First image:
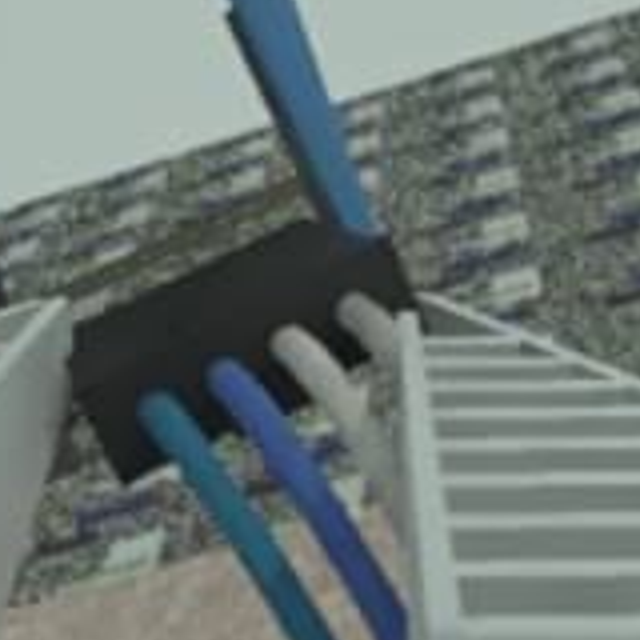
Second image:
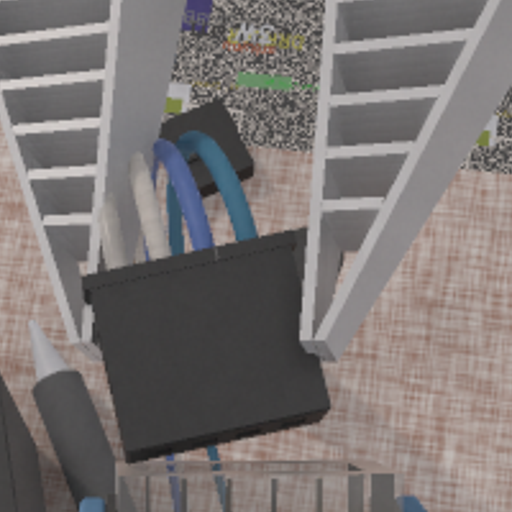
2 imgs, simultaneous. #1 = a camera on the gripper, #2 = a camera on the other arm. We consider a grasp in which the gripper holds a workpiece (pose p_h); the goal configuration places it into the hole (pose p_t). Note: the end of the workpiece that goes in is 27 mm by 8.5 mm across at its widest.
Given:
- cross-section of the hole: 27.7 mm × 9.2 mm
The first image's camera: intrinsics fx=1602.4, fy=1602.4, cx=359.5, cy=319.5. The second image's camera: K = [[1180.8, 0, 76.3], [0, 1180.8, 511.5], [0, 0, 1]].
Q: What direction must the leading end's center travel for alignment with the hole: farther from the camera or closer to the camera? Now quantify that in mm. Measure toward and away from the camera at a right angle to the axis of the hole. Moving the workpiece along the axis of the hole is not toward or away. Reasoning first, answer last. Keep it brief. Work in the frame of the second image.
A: Leading end at (226, 437), hole at (251, 467)
Gap along the axis ≈ 3.9 mm
Pushed straight in, it lands at (226, 467)
Its miss has a component of 0.4 px closer to the camera
Scale that way ≈ 0.83 px/mm
Offset = 0.4 / 0.83 = 0.5 mm
Answer: 0.5 mm farther

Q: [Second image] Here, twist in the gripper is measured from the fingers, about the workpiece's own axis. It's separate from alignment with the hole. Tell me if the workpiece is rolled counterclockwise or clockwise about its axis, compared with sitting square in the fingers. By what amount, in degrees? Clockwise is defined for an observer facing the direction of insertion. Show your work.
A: Across its leading end, its midline runs from (126, 459) to (326, 416)
Square in the fingers, that would run from (134, 465) to (325, 409)
So it's rolled about 23° counterclockwise
Answer: 23 deg counterclockwise

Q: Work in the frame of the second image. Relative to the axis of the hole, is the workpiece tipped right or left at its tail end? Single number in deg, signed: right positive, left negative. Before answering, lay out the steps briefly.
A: Leading end at (226, 437)
20 mm back along its center line: (192, 295)
If it were straight, that would be at (228, 283)
The difference has a component of 36.3 px left
At about 7.62 px/mm, that's 36.3 / 7.62 = 4.8 mm
Its tail end leans asin(4.8 / 20) = 14° that way, so its leading end points right
Answer: -14

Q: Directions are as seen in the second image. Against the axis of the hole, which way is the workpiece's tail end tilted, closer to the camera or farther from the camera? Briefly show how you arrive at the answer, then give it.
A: If it were straight, the workpiece would be seen about 85° from end-on
It's seen about 100° from end-on
Its tail end leans 100 - 85 = 15° farther from the camera, so its leading end points closer to the camera
Answer: farther
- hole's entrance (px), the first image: (170, 330)
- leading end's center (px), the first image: (196, 315)
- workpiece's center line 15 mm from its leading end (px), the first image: (231, 341)
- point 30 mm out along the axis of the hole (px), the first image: (123, 329)
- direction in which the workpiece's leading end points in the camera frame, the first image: [-0.30, -0.15, 0.94]
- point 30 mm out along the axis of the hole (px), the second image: (254, 235)
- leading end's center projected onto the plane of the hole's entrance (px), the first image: (201, 315)
